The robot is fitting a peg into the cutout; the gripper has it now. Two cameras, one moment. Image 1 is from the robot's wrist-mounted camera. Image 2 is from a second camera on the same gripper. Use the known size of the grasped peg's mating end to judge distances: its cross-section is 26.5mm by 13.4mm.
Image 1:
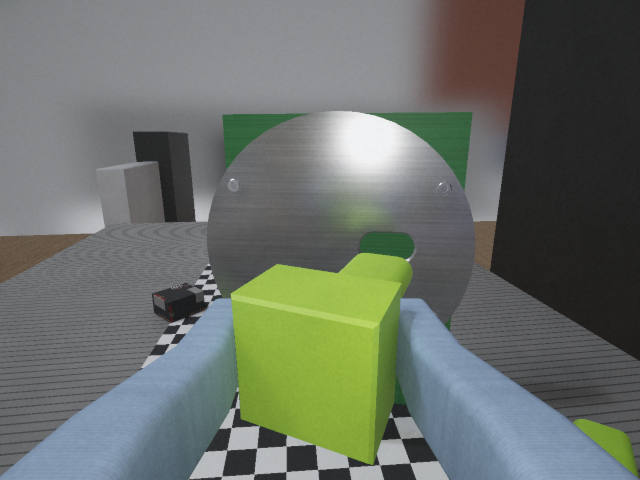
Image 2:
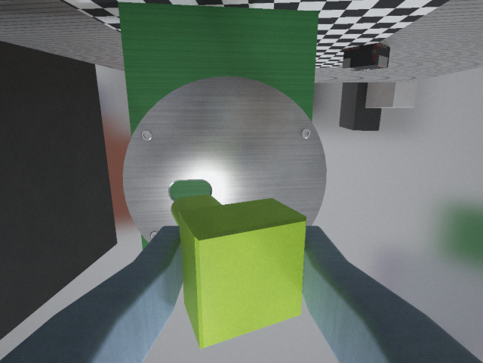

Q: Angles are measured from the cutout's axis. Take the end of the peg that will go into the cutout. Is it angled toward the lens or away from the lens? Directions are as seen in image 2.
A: Away from the lens
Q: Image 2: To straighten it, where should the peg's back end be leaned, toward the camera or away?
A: It should be leaned away from the camera.
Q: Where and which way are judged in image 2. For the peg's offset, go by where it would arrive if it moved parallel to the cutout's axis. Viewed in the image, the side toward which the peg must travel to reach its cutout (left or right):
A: Left
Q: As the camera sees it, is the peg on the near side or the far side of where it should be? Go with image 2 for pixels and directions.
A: the near side
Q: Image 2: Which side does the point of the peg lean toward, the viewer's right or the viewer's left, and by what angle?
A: The viewer's left, 15°
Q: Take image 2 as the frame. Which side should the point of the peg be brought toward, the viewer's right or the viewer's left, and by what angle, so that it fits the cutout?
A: The viewer's right, 15°
